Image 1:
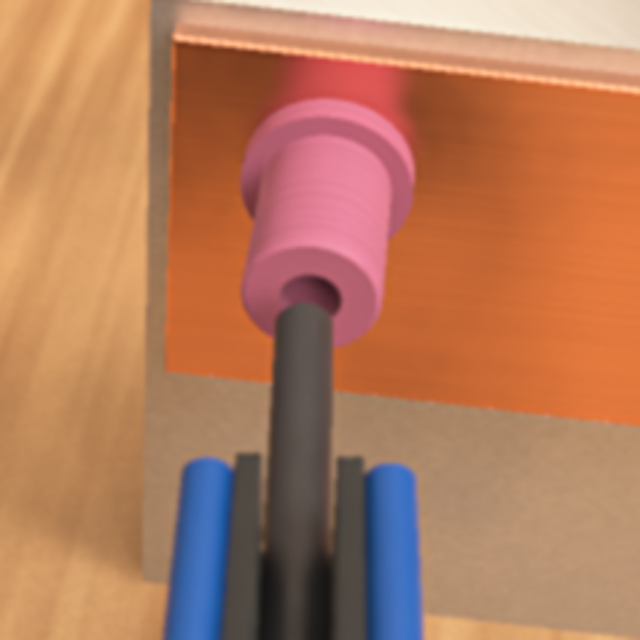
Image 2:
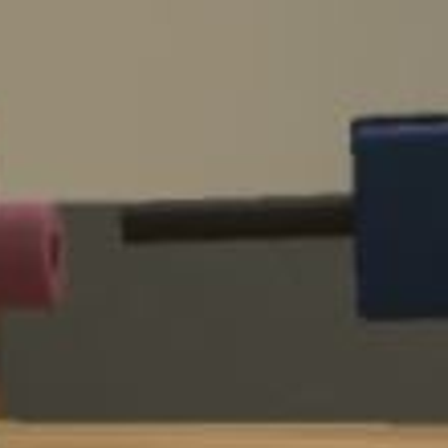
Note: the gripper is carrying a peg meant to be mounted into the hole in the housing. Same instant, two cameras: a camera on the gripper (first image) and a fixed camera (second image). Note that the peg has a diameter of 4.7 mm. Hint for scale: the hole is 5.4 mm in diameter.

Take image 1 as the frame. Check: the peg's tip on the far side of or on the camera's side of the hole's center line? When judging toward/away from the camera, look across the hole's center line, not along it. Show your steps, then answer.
Image 1: tip at [304, 325], hole at [310, 299]
Image 2: tip at [123, 223], hole at [55, 254]
Let g be the gap along the axis, d the offset away from image 1's camera, and s the offset to the right in image 1
s ≈ -0.2 mm
In image 1 it looks 2.2 mm out along the axis: 0.63 g + 0.77 d = 2.2
In image 2 it looks 7.4 mm out along the axis: 0.98 g + 0.02 d + 0.19 s = 7.4
Solving: g = 7.7 mm, d = -3.4 mm
=> Camera's side

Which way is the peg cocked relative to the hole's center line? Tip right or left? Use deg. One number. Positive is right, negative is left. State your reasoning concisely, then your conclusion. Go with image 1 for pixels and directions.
Tip at [304, 325]
30 mm back along its center line: [294, 624]
If it were straight, that would be at [261, 622]
The difference has a component of 32.8 px right
At about 15.46 px/mm, that's 32.8 / 15.46 = 2.1 mm
Its back end leans asin(2.1 / 30) = 4° that way, so its tip points left
=> -4
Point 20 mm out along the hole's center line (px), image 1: [286, 466]
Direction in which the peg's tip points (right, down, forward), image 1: [0.00, -0.62, 0.78]
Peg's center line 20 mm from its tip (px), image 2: [313, 216]
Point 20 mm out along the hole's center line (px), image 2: [240, 251]
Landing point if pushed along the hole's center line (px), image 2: [53, 224]
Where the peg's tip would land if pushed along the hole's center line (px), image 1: [312, 267]

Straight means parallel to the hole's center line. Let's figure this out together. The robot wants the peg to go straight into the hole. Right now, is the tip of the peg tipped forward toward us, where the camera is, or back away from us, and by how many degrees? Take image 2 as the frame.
Forward toward us, 4 degrees.

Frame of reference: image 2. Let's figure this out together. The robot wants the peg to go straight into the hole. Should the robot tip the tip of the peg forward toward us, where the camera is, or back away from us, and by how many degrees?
Back away from us, 4 degrees.
